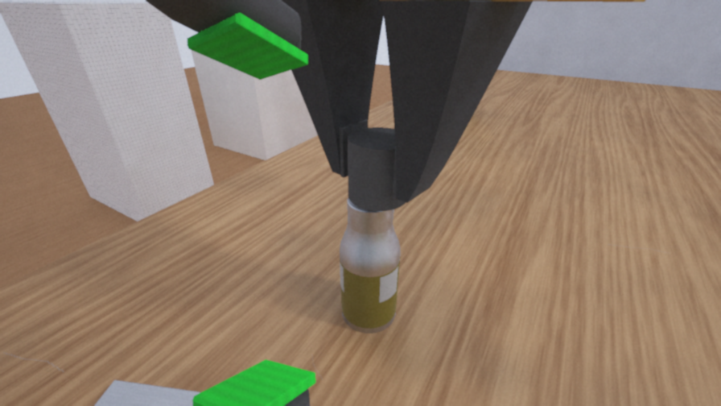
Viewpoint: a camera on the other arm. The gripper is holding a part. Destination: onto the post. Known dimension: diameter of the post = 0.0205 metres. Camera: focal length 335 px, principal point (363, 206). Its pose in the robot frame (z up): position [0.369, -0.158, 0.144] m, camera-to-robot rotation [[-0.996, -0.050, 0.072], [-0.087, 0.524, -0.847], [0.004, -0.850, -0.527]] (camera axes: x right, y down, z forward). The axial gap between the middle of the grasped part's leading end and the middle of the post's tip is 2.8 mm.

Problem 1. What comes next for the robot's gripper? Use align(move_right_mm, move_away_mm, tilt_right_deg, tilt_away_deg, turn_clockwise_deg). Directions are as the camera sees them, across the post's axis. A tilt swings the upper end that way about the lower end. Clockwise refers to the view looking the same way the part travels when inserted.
align(-3.1, 1.7, -1, -1, 0)
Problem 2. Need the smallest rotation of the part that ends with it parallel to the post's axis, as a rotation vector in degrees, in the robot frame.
[-1, 1, 0]
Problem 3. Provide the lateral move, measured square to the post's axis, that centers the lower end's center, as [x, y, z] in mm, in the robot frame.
[3.2, -1.5, 0.0]
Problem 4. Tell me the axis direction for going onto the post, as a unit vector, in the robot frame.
[0.00, 0.00, -1.00]
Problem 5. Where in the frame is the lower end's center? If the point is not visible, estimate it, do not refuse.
(378, 195)
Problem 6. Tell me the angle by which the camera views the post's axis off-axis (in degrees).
60
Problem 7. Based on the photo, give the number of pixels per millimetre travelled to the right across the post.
2.3
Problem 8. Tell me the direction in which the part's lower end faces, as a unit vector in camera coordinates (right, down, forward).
[-0.02, 0.86, 0.51]
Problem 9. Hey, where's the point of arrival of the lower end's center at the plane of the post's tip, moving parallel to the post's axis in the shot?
(377, 201)
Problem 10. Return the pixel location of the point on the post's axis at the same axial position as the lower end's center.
(370, 193)
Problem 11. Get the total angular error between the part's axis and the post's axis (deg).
1
